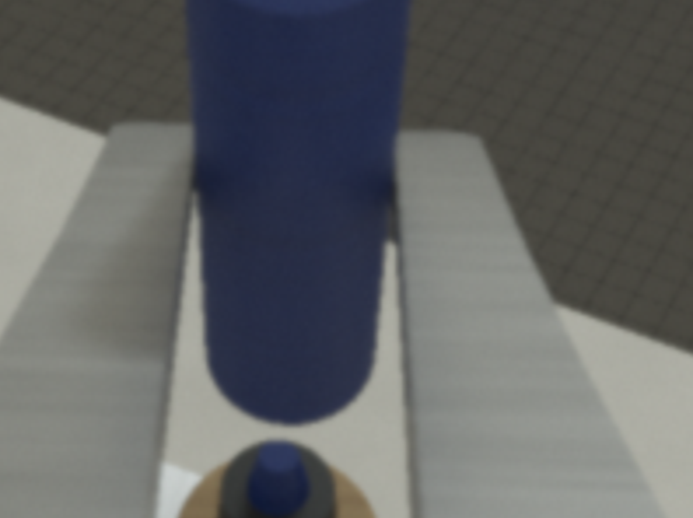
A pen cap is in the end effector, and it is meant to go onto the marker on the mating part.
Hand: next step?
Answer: Tilt the pen cap's tail end 9° to the far side, pivoting on its leading end. Move the pen cap 0.7 mm left and 3.7 mm to the near side. Then push it straight on.

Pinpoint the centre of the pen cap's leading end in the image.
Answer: [290, 349]

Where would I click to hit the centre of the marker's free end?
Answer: [278, 455]

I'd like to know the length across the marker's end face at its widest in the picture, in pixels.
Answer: 39 px

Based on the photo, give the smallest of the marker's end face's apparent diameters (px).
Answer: 33 px

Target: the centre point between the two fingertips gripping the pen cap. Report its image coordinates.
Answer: [294, 151]

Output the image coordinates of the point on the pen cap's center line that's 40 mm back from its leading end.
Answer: [296, 74]

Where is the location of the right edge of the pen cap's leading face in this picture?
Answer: [376, 351]

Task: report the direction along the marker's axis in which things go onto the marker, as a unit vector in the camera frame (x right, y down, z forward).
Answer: [0.00, 0.63, 0.78]

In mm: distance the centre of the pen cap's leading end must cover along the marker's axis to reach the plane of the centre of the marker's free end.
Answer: 9.9 mm

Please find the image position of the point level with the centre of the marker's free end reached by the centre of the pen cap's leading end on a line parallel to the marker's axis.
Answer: [288, 417]
